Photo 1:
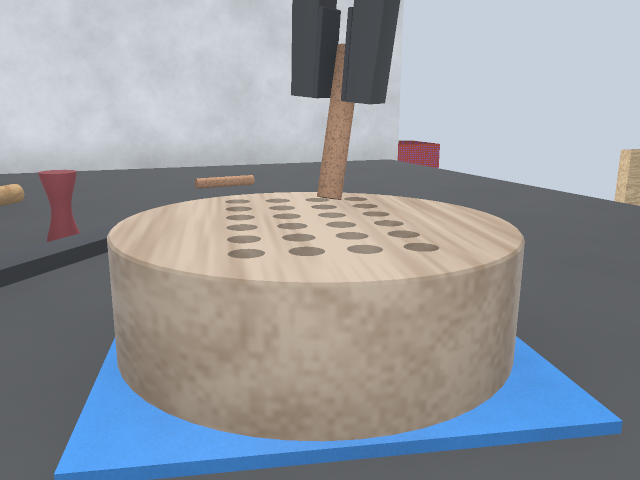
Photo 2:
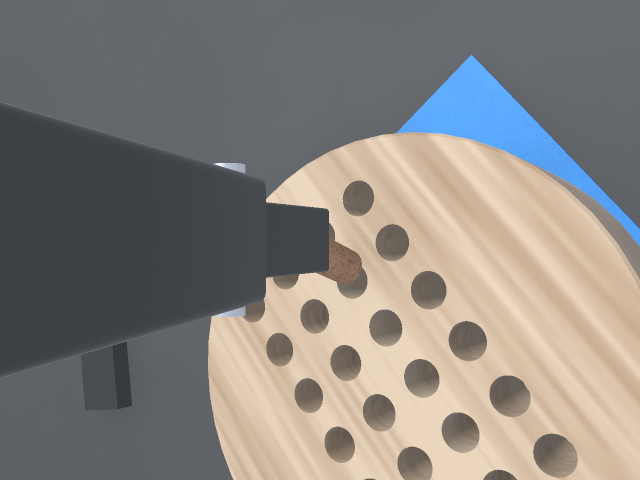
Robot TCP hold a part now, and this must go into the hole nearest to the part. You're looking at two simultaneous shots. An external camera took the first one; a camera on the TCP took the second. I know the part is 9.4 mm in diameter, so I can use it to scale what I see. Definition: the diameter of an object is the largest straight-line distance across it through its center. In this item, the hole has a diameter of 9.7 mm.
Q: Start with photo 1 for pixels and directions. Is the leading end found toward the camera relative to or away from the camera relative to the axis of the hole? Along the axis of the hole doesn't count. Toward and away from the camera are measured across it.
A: Away
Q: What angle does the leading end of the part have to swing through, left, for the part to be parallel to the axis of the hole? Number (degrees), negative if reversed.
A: -7
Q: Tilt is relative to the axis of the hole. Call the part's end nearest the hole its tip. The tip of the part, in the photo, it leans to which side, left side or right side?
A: left
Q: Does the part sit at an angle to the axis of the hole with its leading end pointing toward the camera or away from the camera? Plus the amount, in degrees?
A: Toward, 12°
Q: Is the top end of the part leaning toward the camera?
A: No
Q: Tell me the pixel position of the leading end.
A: (329, 198)
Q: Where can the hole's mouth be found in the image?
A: (324, 206)
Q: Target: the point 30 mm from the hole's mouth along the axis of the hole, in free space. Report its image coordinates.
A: (324, 125)
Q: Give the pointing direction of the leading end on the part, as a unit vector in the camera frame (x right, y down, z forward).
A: [-0.14, 0.99, 0.03]
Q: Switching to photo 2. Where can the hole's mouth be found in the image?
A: (351, 280)
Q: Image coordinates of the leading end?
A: (346, 266)
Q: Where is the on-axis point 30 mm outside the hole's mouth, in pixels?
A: (286, 284)
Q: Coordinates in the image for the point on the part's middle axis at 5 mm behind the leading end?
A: (337, 262)
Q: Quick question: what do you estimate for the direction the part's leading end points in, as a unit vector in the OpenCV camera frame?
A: [0.52, 0.27, 0.81]
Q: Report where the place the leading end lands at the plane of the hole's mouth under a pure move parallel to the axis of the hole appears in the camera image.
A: (351, 266)
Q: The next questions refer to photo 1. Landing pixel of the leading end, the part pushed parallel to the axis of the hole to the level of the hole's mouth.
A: (329, 205)
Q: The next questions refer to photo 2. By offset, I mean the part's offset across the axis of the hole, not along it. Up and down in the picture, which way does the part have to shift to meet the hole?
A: Down
